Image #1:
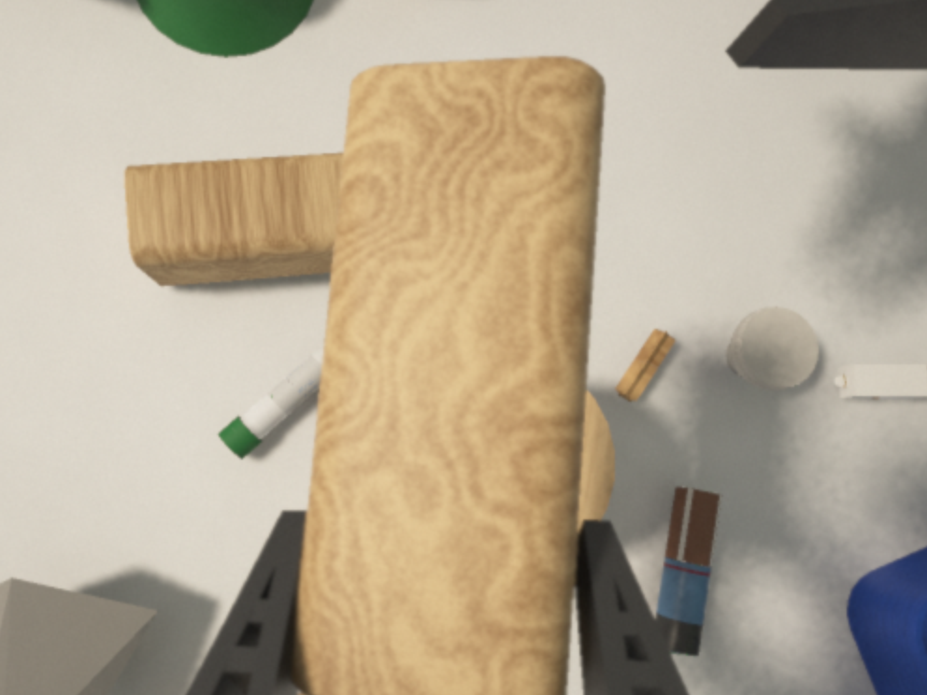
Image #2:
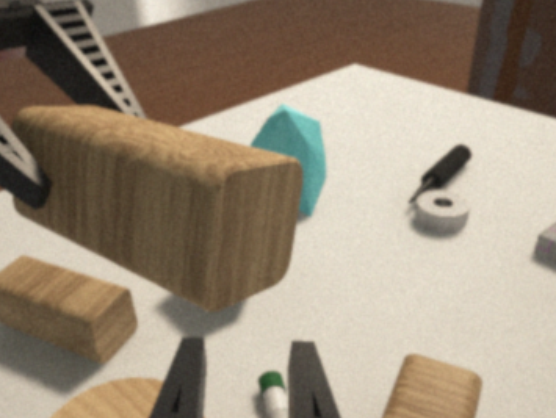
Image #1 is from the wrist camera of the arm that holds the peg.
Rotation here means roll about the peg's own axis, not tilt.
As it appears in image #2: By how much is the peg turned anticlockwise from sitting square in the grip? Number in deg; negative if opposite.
-12
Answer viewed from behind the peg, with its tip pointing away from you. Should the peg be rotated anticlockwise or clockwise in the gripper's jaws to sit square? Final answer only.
Clockwise
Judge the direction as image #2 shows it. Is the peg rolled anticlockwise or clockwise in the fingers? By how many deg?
12° clockwise
